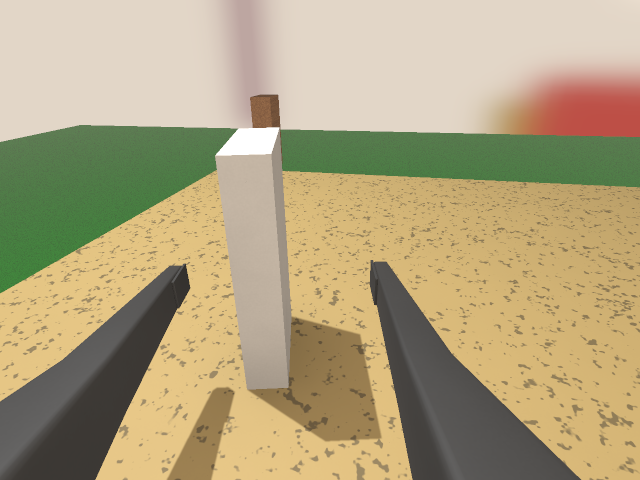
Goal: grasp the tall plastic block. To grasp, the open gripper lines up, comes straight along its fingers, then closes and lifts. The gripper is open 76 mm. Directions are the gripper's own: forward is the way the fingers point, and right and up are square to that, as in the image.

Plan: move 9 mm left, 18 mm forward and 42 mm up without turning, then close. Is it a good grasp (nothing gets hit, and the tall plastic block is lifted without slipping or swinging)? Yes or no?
Yes

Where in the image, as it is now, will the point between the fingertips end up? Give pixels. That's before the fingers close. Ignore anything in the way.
(255, 165)

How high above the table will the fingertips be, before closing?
94 mm

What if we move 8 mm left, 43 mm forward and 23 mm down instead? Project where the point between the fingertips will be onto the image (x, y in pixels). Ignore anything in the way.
(274, 269)

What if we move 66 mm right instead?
(436, 271)

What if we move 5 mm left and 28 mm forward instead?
(274, 245)

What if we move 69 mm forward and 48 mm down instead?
(294, 284)
